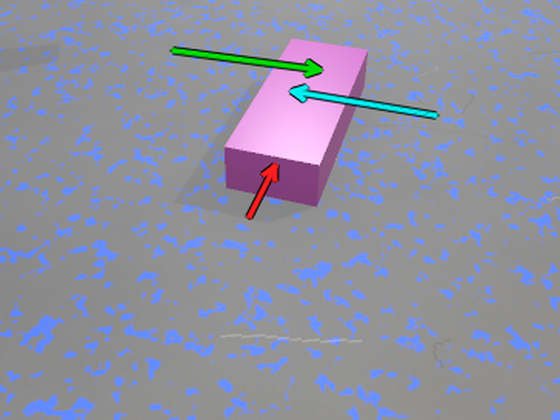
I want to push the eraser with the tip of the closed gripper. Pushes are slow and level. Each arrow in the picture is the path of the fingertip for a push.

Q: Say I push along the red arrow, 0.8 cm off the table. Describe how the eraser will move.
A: It slides along with almost no turn.

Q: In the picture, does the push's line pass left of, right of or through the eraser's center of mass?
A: Through it

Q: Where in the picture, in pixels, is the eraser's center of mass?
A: (303, 112)

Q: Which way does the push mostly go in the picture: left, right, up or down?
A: up
